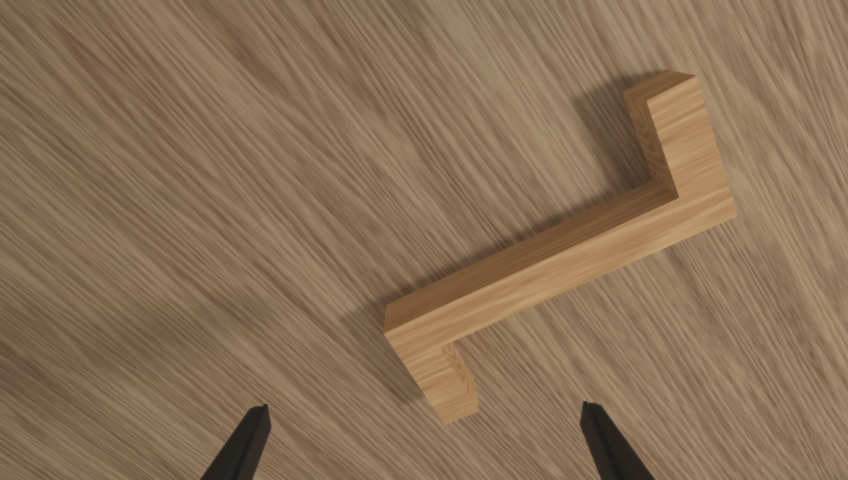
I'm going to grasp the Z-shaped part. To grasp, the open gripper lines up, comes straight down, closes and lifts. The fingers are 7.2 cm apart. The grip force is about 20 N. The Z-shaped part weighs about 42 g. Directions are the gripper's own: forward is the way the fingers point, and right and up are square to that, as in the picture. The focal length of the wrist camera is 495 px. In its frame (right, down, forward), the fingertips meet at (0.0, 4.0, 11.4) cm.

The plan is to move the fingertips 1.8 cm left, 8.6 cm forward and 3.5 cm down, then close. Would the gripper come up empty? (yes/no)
no

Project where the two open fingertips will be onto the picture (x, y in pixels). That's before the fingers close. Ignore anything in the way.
(296, 331) and (468, 329)
